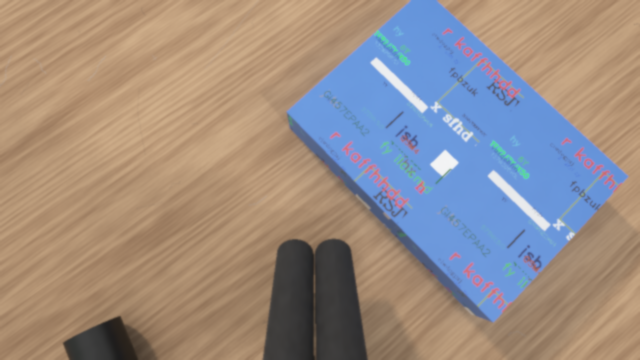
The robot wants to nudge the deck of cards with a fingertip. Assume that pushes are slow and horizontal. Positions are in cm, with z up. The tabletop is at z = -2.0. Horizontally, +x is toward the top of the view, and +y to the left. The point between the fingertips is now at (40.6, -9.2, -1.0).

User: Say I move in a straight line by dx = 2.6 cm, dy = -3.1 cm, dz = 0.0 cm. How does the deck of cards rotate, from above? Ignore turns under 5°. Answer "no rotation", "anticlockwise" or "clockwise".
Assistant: no rotation

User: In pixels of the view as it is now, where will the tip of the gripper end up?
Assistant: (411, 183)
